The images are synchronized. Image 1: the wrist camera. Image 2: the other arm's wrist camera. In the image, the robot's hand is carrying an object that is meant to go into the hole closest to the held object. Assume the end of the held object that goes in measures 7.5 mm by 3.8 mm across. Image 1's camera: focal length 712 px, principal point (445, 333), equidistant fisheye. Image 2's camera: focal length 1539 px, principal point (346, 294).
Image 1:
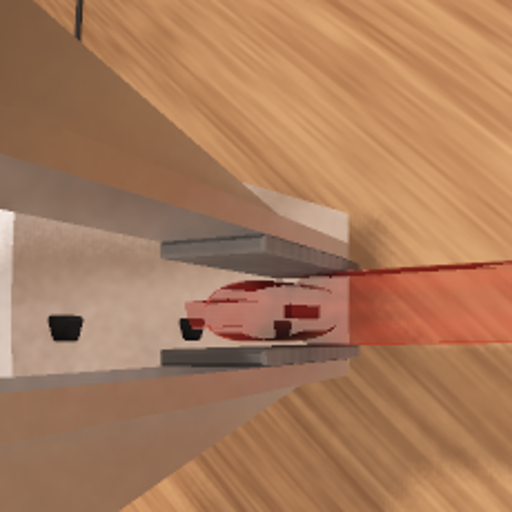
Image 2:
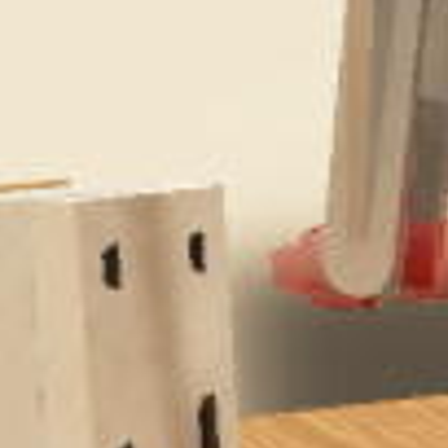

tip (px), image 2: (277, 267)
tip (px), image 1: (201, 315)
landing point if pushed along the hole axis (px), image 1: (66, 320)
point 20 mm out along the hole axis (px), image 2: (207, 267)
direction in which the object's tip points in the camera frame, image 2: [-0.87, 0.03, 0.50]

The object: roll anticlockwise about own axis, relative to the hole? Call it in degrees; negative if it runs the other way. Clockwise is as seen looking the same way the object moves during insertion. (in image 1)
0
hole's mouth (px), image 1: (65, 328)

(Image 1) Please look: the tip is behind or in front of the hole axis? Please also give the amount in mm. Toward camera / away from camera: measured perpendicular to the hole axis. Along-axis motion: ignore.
behind, 0.2 mm

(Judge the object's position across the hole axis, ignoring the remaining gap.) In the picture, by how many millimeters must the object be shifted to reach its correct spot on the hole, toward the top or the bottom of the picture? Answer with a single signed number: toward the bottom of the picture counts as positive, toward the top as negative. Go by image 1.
+1.4 mm

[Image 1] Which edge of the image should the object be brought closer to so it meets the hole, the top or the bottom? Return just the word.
bottom
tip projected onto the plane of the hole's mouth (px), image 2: (116, 267)
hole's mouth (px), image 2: (111, 267)
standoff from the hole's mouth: 32.9 mm
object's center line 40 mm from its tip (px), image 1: (449, 304)

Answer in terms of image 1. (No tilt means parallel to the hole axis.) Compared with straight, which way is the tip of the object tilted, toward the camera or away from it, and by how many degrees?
Away from the camera, 2°
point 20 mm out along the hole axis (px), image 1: (141, 326)
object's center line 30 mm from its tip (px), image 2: (443, 260)

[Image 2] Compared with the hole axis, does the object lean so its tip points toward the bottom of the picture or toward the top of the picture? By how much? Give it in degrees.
down, 2 degrees

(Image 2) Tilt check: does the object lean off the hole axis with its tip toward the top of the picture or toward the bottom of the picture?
down
